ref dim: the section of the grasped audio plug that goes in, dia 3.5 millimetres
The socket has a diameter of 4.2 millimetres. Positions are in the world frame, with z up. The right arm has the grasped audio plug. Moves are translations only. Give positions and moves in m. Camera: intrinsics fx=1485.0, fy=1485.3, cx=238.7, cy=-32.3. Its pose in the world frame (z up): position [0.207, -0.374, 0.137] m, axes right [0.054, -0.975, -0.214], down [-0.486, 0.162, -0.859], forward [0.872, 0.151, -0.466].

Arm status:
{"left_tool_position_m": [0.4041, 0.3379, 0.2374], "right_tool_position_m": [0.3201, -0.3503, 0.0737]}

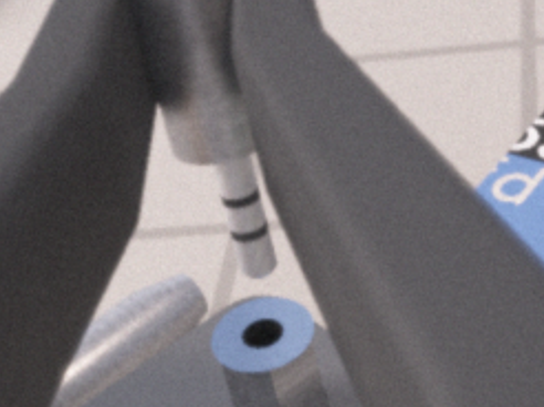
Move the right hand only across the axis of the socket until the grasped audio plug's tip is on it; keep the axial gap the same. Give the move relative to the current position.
[0.0021, 0.0018, 0.0000]
